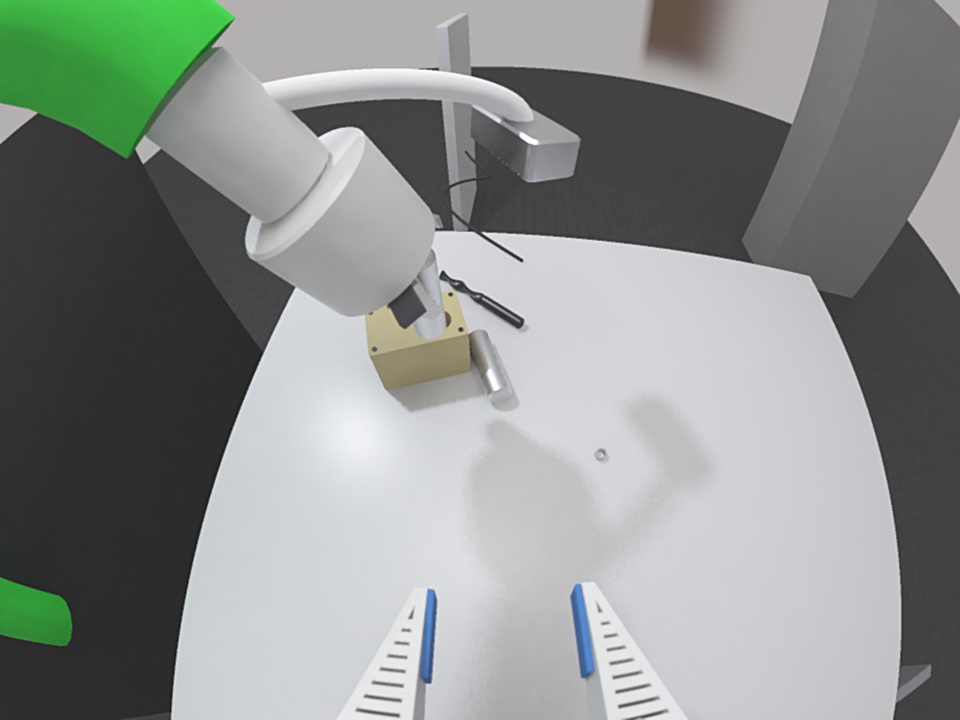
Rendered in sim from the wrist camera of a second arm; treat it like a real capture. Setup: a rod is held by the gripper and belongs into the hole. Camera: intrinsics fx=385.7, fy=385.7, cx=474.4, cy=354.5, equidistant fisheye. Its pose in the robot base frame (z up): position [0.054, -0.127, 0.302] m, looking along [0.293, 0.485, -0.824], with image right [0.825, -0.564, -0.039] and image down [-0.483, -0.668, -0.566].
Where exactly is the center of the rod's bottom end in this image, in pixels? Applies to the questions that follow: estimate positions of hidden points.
(430, 327)

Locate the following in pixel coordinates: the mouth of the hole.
(438, 320)

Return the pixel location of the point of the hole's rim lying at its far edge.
(436, 310)

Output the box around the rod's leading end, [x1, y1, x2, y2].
[418, 317, 443, 338]

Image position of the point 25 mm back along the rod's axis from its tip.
(426, 305)

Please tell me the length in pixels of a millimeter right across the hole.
1.2

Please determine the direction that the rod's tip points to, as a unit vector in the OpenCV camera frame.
[0.03, 0.53, 0.85]

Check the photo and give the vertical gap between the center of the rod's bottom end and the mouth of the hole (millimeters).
36

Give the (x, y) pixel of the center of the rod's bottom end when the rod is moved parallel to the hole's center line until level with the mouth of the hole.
(436, 356)

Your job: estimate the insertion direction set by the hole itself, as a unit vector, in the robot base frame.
[0.00, 0.00, -1.00]

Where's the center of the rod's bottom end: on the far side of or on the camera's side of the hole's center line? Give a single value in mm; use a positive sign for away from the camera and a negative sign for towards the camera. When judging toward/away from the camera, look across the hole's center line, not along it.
-36

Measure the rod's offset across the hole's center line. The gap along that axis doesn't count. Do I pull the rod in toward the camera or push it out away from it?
Push it out away from the camera, 36 mm.

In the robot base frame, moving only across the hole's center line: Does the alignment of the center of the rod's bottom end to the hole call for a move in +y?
yes

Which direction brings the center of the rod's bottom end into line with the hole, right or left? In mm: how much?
7 mm right

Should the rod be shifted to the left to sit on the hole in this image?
No

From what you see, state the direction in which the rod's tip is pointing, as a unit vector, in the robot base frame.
[0.02, 0.04, -1.00]
